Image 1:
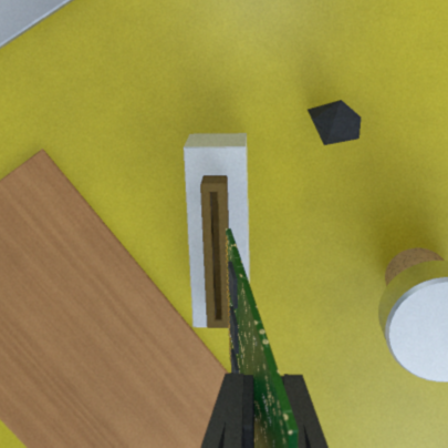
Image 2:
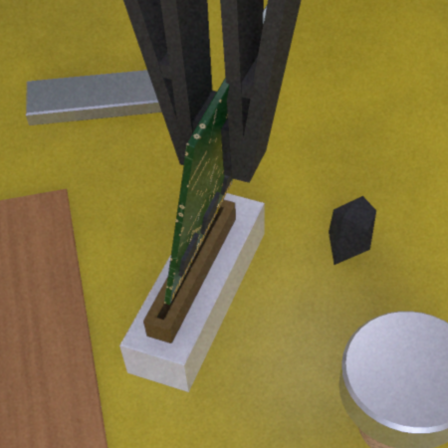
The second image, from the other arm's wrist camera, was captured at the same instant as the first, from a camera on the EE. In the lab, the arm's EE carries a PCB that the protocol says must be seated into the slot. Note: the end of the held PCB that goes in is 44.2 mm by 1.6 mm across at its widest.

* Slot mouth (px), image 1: (216, 258)
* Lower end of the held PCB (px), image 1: (230, 295)
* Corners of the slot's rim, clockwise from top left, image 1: (209, 192), (217, 192), (221, 320), (214, 320)
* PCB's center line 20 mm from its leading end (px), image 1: (243, 345)
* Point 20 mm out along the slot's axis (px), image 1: (210, 295)
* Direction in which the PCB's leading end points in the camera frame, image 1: [-0.16, -0.30, 0.94]
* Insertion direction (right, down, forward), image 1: [0.06, -0.24, 0.97]
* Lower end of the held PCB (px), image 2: (199, 239)
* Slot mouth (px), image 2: (192, 258)
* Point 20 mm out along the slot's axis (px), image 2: (186, 212)
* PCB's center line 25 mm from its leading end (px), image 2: (210, 185)
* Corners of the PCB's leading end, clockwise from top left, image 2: (226, 181), (231, 183), (170, 304), (164, 302)
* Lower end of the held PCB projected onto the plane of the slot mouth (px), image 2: (203, 272)
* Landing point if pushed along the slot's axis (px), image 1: (232, 268)
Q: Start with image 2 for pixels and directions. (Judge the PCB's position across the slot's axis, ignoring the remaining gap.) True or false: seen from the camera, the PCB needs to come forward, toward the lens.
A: False
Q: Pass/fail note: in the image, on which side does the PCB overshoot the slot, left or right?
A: Right
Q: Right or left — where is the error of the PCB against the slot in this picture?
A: Right
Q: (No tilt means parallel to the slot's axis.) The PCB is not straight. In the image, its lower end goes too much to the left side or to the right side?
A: left
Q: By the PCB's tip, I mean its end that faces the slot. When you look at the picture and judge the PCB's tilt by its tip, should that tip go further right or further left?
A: The tip should go further right.
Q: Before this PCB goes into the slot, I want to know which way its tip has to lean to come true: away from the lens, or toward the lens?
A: Toward the lens
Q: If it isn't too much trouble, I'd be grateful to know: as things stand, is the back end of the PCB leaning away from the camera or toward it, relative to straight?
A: Toward
